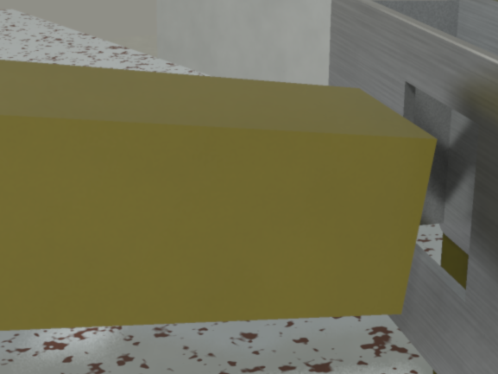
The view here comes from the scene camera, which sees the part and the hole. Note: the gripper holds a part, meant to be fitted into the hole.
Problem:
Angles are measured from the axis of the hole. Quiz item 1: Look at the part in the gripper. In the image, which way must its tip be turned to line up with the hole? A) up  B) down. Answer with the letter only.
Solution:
A

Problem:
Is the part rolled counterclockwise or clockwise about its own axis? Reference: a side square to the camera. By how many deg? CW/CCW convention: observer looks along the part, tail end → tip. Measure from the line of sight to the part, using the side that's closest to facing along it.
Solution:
Clockwise, 20°

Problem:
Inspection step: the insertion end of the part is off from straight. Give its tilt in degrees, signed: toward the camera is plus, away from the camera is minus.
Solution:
-7°

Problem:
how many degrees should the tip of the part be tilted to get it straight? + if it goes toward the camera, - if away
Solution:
+7°

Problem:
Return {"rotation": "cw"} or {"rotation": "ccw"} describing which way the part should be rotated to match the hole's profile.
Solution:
{"rotation": "ccw"}
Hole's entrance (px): (433, 185)
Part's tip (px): (379, 195)
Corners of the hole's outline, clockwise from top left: (405, 80), (479, 124), (465, 302), (396, 235)
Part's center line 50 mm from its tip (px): (173, 190)
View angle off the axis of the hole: 66°
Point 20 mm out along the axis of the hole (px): (356, 191)
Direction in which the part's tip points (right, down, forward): [0.88, 0.04, 0.47]
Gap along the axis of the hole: 14.2 mm
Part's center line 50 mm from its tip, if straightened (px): (168, 212)
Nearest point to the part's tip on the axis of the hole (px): (379, 190)
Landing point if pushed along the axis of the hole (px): (433, 190)
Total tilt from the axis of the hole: 9°
